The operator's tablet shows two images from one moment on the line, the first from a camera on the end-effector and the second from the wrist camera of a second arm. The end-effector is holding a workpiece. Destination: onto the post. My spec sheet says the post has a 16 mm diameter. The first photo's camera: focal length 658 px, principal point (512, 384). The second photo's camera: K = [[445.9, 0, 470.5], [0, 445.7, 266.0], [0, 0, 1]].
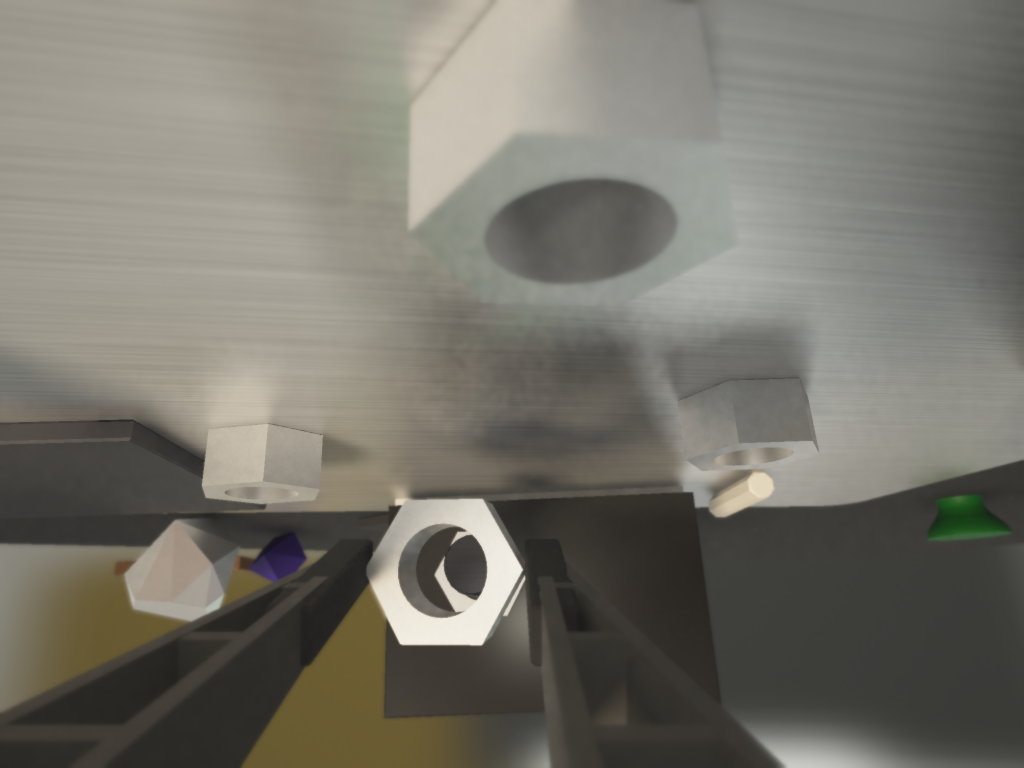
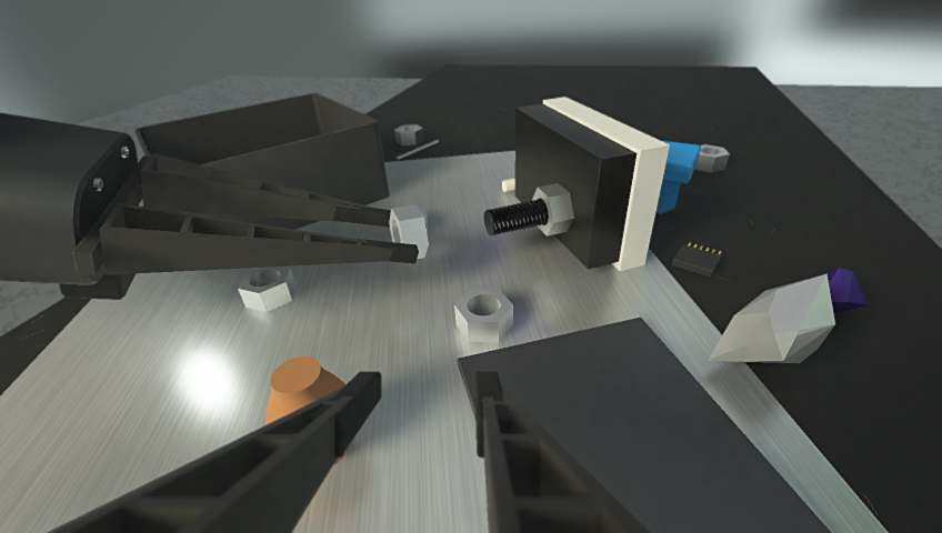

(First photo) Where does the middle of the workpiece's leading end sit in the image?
(456, 568)
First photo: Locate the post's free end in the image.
(472, 564)
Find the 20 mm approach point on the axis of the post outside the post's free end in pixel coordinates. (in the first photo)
(465, 557)
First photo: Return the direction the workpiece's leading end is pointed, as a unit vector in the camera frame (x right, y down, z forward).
[0.11, 0.25, 0.96]
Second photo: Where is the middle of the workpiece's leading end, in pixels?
(420, 231)
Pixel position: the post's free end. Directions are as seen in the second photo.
(488, 223)
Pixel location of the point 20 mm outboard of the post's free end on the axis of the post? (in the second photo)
(455, 230)
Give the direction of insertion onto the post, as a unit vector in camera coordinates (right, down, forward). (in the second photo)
[0.95, -0.22, 0.24]
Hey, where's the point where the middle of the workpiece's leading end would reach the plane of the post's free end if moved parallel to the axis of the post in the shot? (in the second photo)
(487, 217)
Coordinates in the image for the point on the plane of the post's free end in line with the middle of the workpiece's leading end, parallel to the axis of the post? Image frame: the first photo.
(472, 579)
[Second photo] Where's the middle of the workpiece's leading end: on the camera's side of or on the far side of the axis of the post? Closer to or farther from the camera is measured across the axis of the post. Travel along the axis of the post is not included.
camera's side
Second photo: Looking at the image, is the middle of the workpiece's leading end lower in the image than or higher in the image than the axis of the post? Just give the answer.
higher
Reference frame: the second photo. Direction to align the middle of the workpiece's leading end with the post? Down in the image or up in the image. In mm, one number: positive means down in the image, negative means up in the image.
+3.4
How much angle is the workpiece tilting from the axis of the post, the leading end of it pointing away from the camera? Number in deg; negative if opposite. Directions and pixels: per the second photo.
+7
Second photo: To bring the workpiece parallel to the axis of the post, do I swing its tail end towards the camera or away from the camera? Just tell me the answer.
away
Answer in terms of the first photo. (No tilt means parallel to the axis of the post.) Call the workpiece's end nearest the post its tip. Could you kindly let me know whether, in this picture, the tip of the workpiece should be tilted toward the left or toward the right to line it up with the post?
The tip should be tilted toward the left.
